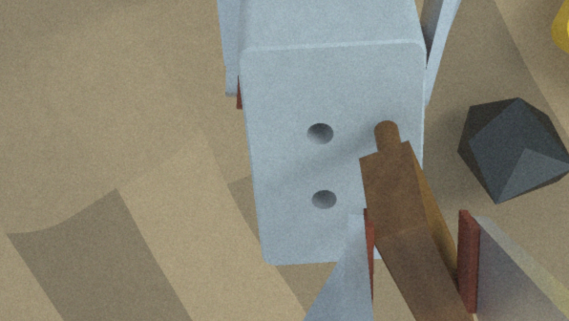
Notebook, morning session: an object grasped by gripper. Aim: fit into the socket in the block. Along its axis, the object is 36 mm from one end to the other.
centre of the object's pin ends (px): (399, 158)
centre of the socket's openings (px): (322, 167)
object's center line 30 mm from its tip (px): (421, 261)
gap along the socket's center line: 1 mm
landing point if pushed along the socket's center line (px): (399, 156)
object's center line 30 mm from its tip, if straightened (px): (416, 257)
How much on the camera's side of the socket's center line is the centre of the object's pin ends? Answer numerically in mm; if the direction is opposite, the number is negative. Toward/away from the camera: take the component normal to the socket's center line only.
+1
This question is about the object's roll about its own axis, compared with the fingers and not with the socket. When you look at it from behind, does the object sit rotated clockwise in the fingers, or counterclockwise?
counterclockwise
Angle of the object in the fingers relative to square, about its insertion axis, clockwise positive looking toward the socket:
-22°
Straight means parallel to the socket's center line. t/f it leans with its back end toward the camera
false
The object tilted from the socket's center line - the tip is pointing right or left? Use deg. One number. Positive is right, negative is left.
-2
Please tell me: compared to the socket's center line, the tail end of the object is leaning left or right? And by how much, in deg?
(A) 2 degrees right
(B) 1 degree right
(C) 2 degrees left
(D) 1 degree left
A
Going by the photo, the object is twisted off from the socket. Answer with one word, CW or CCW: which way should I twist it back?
CW
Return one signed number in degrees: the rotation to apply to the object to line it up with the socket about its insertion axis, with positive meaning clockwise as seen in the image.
20
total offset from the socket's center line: 16 mm
